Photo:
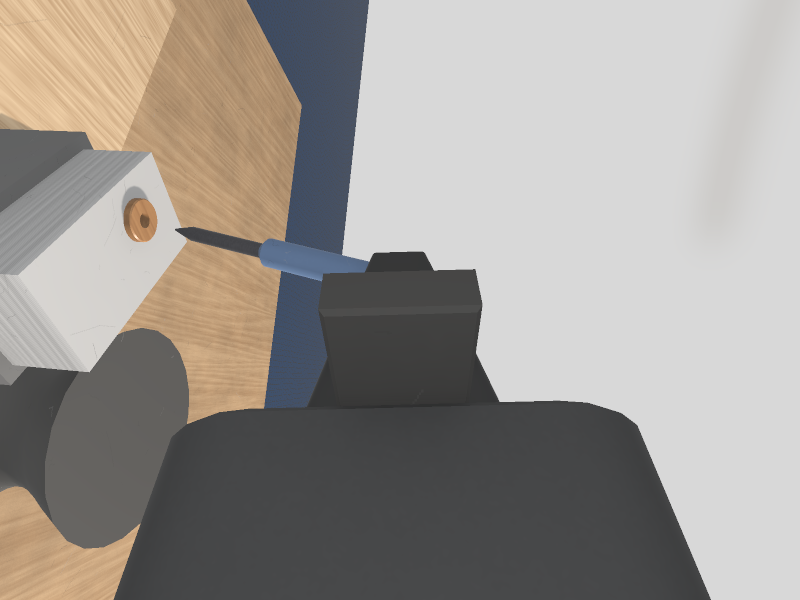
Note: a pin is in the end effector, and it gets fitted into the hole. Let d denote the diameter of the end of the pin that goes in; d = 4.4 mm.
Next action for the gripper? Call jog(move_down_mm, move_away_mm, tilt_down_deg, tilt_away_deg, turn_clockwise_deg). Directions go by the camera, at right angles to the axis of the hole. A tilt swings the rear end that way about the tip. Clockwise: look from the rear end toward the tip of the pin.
jog(-2.3, 5.0, -9, 12, 0)
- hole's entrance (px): [144, 220]
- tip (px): [175, 229]
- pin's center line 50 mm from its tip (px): [318, 264]
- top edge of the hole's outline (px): [144, 212]
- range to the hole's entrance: 17.7 cm
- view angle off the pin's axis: 47.6 deg
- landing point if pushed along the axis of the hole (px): [134, 227]
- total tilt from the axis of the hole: 14.6 deg
